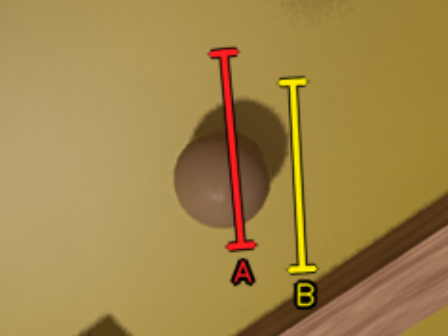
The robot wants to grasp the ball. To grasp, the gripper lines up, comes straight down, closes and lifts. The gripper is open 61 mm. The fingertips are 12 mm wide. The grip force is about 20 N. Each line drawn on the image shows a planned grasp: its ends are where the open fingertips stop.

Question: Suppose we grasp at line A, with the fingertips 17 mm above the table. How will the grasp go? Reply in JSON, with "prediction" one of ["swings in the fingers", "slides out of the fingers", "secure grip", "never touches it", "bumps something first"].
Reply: {"prediction": "secure grip"}
